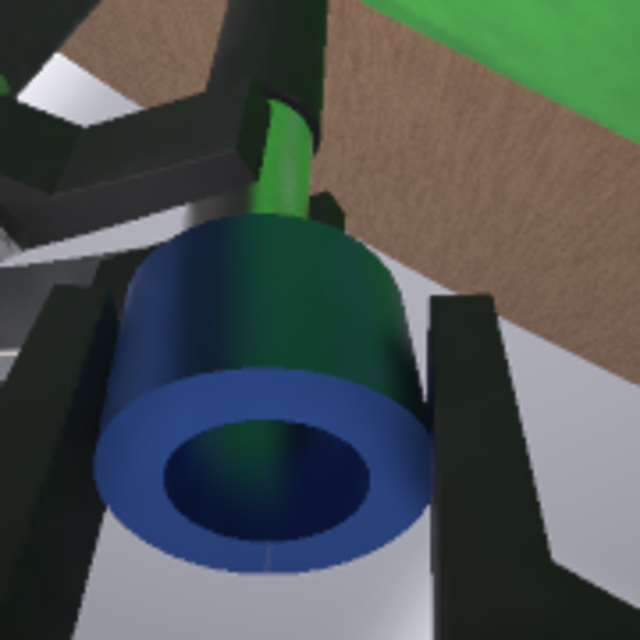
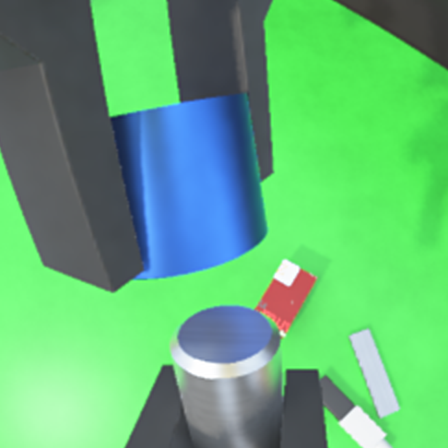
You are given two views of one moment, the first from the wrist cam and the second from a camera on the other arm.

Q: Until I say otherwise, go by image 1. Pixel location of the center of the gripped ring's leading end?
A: (264, 325)
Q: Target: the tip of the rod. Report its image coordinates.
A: (231, 324)
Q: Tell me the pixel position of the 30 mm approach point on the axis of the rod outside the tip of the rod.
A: (200, 564)
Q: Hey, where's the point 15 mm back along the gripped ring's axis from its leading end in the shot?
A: (265, 438)
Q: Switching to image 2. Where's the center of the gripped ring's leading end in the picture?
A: (178, 243)
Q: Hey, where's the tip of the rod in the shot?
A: (224, 332)
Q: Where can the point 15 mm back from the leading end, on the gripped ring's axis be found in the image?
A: (159, 145)
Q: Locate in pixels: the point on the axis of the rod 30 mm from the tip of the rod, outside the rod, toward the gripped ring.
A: (200, 117)
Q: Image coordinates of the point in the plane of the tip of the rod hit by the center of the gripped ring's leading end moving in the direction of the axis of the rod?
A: (186, 292)
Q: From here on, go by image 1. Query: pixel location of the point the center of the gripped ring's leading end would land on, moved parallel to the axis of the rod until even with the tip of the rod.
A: (271, 260)
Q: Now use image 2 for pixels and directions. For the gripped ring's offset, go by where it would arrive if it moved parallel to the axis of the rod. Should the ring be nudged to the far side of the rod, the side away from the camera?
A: No
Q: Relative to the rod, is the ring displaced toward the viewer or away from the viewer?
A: Away from the viewer
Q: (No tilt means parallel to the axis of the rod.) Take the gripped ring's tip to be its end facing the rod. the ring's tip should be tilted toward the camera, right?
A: no
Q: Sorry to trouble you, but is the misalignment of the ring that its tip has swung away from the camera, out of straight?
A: No
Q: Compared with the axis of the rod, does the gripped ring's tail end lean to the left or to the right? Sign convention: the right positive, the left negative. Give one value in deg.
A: -4
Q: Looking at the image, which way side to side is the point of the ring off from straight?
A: Right
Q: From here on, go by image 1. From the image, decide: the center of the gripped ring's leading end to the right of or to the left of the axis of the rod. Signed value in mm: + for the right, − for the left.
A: +3.4
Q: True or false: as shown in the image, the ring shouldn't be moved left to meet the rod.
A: False
